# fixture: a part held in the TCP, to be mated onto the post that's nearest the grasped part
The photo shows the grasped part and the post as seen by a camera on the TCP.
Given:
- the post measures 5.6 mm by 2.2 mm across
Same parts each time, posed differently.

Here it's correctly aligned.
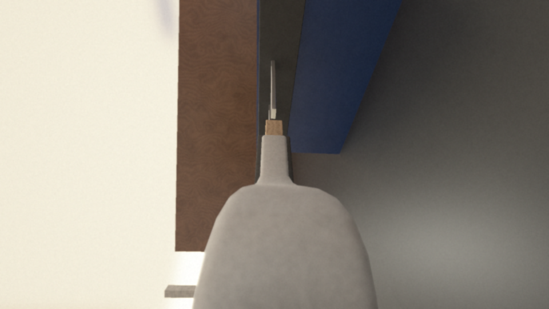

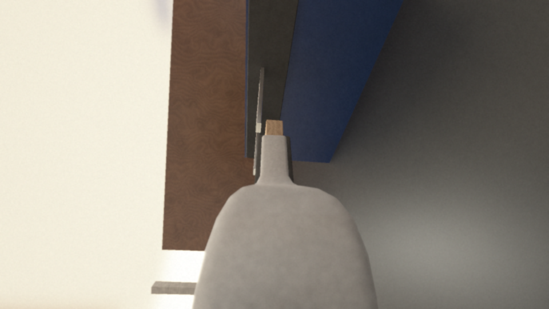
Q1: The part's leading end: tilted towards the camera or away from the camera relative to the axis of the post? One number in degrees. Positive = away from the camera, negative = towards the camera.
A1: 0.8
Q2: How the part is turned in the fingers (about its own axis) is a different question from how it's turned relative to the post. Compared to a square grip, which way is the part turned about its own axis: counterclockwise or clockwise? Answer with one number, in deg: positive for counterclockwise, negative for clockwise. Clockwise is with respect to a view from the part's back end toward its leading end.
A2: -2.2
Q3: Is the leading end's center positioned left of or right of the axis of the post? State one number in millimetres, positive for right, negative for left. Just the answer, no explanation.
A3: 6.7
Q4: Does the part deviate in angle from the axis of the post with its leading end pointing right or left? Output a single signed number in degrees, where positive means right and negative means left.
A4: -0.2
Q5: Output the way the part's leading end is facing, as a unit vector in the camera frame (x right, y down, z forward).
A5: [0.00, -0.74, 0.68]
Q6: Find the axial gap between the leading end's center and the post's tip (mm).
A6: 1.6 mm
